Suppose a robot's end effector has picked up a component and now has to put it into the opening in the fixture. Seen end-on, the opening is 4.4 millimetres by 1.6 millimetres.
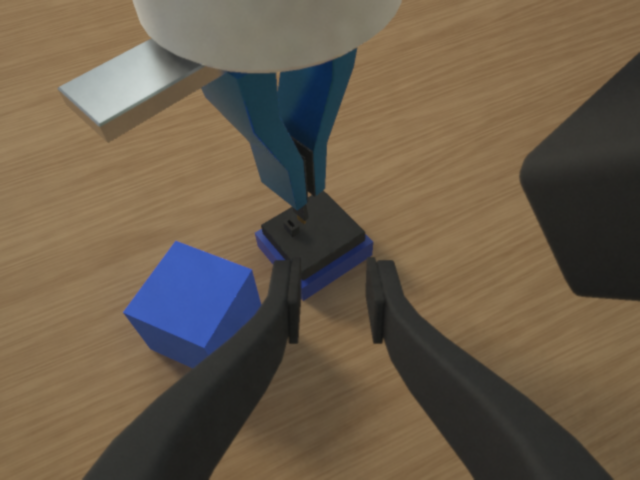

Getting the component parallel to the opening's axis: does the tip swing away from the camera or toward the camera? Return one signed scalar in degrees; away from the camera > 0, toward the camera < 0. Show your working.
If it were straight, the component would be seen about 38° from end-on
It's seen about 35° from end-on
Its top leans 38 - 35 = 3° toward the camera, so its tip points away from the camera
So: -3
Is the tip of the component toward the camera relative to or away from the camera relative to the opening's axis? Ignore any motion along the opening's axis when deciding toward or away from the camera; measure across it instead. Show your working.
Tip at (301, 221), opening at (291, 223)
Gap along the axis ≈ 5.0 mm
Pushed straight in, it lands at (302, 227)
Its miss has a component of 5.7 px toward the camera
Scale that way ≈ 1.78 px/mm
Offset = 5.7 / 1.78 = 3.2 mm
So: toward
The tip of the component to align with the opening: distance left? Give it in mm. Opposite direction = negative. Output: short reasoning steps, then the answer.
Tip at (301, 221), opening at (291, 223)
Gap along the axis ≈ 5.0 mm
Pushed straight in, it lands at (302, 227)
Its miss has a component of 10.9 px right
Scale that way ≈ 2.23 px/mm
Offset = 10.9 / 2.23 = 4.9 mm
So: +4.9
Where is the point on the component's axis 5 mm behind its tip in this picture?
(301, 214)
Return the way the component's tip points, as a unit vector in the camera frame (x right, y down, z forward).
[0.04, 0.54, 0.84]
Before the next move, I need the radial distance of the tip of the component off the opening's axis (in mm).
5.8 mm
